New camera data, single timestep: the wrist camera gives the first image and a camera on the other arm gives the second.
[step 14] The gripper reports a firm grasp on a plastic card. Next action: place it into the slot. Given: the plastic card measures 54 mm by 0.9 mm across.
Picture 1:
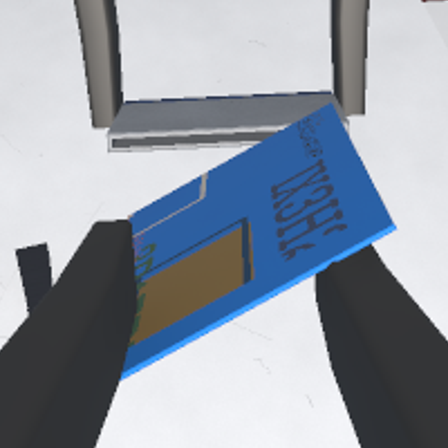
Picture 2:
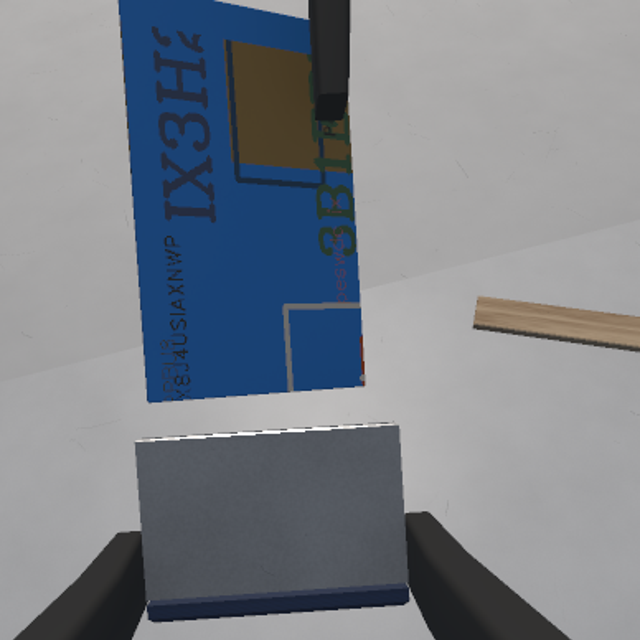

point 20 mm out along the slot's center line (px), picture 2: [261, 340]
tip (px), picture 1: [229, 160]
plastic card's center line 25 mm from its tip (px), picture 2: [257, 283]
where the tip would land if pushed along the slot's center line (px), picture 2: [267, 429]
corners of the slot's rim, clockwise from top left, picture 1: [112, 138], [343, 127], [344, 136], [113, 148]

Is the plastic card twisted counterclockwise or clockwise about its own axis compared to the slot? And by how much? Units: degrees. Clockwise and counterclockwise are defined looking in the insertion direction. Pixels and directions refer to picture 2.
27° counterclockwise

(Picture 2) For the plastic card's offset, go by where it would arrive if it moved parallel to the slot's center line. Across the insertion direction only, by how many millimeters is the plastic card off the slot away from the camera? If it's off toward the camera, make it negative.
+3.6 mm

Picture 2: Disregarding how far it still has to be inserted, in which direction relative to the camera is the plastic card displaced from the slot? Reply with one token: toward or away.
away
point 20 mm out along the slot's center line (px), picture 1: [228, 159]
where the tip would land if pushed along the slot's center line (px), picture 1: [229, 152]
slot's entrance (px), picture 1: [228, 137]
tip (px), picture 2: [264, 394]
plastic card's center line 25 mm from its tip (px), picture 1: [229, 192]

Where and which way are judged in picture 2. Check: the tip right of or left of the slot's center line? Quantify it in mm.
0.0 mm
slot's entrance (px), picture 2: [267, 430]

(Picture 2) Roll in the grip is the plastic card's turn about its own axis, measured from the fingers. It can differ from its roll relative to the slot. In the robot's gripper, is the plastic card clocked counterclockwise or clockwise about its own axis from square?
counterclockwise
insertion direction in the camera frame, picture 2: [0.06, 1.00, 0.04]
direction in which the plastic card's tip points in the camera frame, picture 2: [0.06, 1.00, 0.04]

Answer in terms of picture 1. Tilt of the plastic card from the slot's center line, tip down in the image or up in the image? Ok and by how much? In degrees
0°

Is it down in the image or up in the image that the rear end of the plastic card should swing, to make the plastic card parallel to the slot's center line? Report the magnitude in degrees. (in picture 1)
0°
